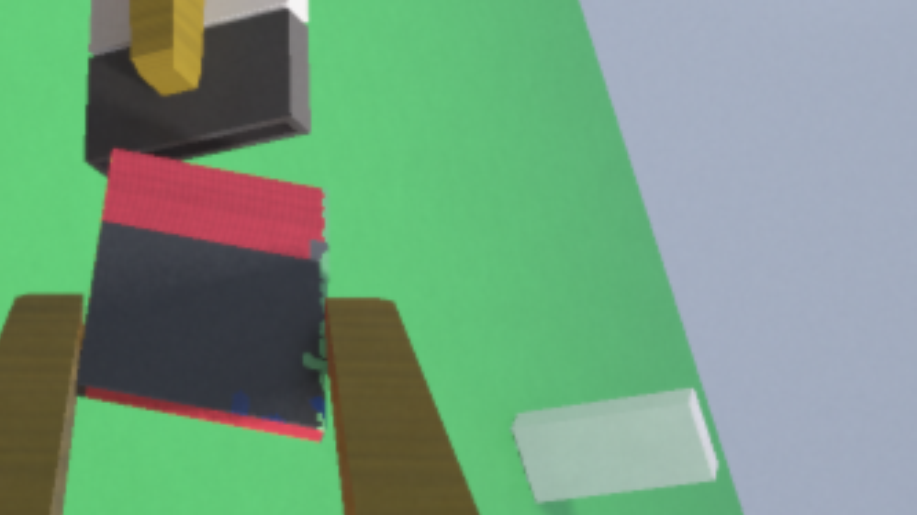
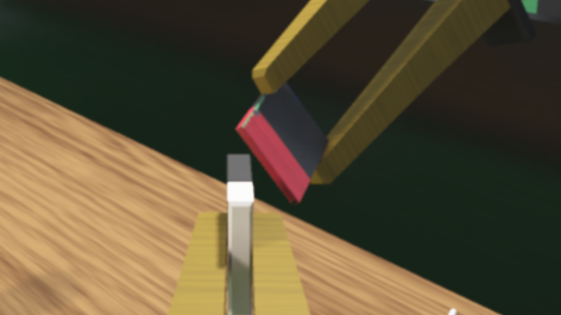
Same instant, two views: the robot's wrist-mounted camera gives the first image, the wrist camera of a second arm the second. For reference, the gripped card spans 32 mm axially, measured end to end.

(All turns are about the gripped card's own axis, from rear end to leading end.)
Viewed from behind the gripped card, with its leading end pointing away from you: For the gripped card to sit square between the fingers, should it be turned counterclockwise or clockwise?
Counterclockwise
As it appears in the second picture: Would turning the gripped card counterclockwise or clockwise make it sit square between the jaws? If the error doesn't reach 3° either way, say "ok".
Clockwise
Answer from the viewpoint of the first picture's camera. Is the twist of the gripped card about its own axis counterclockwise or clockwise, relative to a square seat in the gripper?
Clockwise
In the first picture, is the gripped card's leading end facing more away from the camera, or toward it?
Away
